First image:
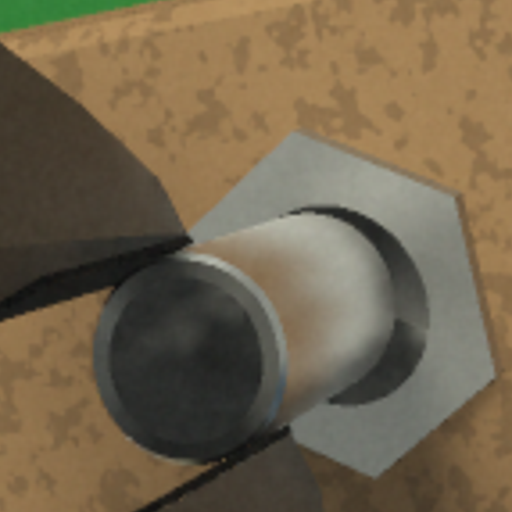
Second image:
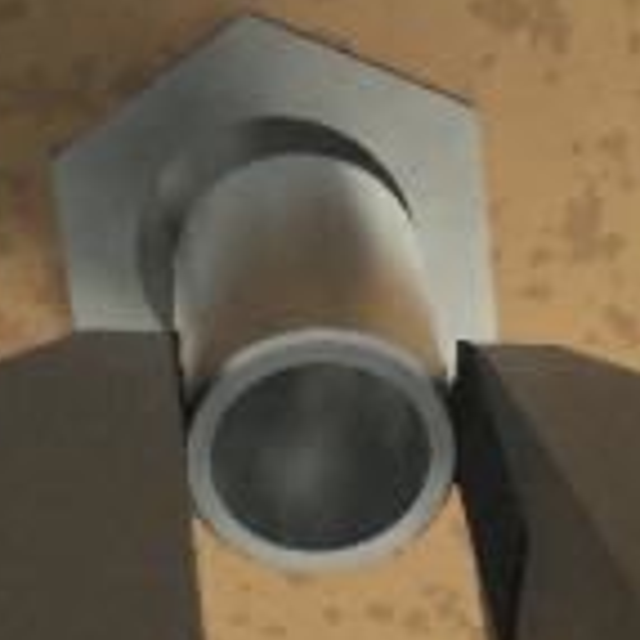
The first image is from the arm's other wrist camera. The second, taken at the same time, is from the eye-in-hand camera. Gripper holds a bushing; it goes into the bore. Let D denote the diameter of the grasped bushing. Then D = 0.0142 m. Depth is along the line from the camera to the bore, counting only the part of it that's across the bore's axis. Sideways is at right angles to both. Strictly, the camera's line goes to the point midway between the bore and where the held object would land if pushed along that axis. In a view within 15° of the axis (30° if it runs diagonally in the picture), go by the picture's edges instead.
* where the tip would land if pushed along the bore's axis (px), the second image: (296, 254)
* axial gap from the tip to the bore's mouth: 3 mm
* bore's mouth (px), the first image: (334, 306)
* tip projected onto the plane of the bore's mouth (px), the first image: (325, 293)

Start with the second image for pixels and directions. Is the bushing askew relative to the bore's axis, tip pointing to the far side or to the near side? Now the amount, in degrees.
10.2 degrees to the near side
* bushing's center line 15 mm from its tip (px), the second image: (311, 393)

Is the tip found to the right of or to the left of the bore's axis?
right
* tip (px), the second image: (296, 266)
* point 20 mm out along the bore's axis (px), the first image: (198, 397)
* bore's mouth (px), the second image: (275, 254)
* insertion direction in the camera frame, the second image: [0.07, -0.32, 0.95]

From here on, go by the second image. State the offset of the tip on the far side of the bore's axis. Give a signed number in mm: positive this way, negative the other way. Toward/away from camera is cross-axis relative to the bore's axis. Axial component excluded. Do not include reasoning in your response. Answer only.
0

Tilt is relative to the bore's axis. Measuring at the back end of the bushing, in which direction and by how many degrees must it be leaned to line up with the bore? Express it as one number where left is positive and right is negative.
+3.8°

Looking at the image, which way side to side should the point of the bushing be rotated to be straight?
Right
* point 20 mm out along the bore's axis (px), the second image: (270, 359)
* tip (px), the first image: (309, 303)
